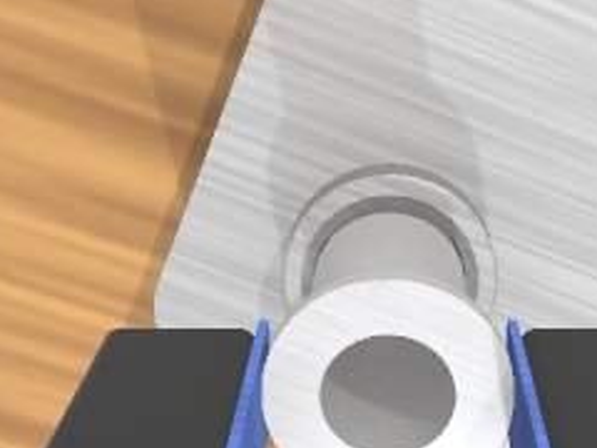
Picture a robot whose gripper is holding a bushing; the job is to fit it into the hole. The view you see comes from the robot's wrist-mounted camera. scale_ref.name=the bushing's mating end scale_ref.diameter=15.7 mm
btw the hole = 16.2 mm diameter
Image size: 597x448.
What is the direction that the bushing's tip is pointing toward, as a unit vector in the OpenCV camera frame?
[0.00, -0.33, 0.94]
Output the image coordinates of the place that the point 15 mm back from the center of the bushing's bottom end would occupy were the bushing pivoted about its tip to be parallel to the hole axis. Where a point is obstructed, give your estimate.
(389, 330)
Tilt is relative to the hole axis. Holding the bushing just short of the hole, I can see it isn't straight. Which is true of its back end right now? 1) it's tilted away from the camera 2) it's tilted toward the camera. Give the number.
1
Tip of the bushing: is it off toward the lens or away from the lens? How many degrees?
Toward the lens, 6°
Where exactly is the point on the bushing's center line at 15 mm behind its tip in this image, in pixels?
(388, 345)
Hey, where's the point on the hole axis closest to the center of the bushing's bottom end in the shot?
(389, 284)
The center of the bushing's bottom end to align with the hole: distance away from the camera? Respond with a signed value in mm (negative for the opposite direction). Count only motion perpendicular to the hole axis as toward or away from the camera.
0.1
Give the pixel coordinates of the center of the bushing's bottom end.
(389, 283)
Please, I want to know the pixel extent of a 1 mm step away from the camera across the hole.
9.1
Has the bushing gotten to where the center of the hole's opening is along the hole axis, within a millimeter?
Yes
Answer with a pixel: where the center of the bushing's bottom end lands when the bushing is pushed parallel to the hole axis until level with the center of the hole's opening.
(389, 281)
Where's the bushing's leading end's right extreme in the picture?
(463, 283)
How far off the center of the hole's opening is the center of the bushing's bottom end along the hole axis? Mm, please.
0.9 mm
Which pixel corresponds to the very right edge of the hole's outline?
(466, 281)
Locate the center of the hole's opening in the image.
(389, 282)
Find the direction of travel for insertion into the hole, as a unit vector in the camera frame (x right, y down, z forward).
[0.00, -0.24, 0.97]
